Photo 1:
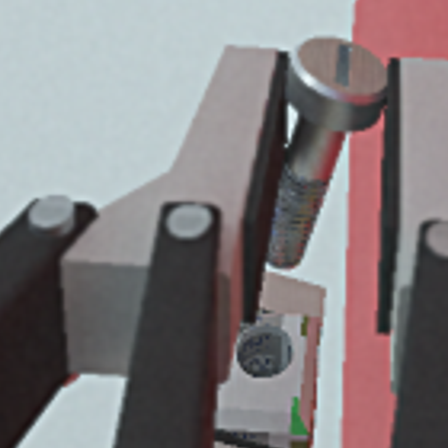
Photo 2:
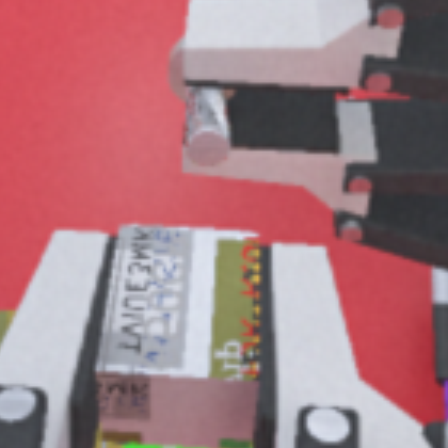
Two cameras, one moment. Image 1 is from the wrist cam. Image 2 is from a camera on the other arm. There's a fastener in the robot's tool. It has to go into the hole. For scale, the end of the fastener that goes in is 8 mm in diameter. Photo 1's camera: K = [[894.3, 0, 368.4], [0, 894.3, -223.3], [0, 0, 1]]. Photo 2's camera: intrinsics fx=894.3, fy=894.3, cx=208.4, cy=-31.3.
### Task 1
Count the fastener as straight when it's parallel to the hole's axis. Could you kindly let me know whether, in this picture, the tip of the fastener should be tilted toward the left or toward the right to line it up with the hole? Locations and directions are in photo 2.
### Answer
The tip should be tilted toward the left.
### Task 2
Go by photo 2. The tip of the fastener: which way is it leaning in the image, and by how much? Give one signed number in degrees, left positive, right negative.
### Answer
-3.8°
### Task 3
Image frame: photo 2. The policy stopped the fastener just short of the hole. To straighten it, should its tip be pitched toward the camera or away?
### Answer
Its tip should be pitched away from the camera.
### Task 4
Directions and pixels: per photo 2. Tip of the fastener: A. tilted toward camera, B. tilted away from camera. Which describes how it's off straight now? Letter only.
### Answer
A
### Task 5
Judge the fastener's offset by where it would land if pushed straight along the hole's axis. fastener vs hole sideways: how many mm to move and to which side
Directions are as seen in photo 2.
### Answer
3 mm, left
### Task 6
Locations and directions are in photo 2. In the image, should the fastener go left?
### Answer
Yes
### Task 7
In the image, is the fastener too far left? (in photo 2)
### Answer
No
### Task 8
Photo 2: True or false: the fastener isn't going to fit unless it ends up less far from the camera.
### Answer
True
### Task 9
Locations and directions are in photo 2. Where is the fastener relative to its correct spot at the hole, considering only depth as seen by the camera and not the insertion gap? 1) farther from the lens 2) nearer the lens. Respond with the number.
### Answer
1
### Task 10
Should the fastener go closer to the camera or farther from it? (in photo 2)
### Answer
Closer
